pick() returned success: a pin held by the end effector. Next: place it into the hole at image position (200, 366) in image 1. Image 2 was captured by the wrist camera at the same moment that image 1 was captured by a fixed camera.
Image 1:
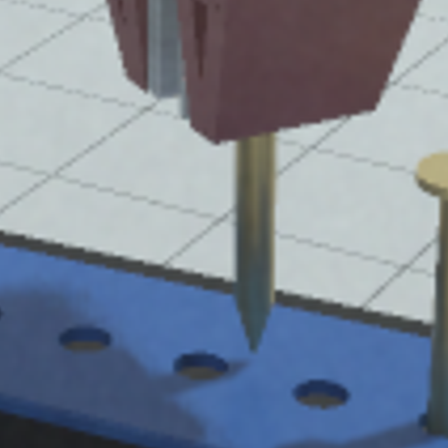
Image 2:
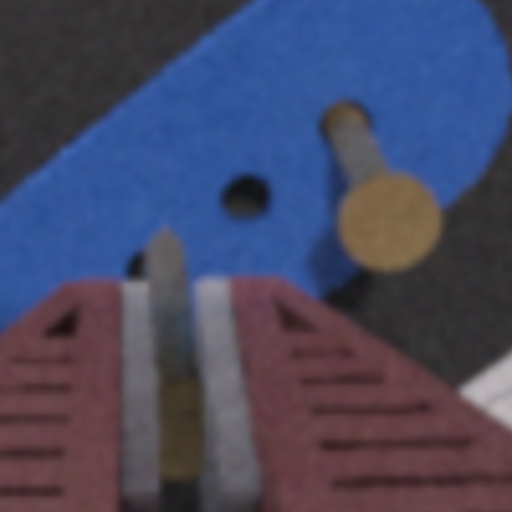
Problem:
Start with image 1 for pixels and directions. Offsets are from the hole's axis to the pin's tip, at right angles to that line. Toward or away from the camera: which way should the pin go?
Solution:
Toward the camera
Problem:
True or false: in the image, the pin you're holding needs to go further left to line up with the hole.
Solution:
True
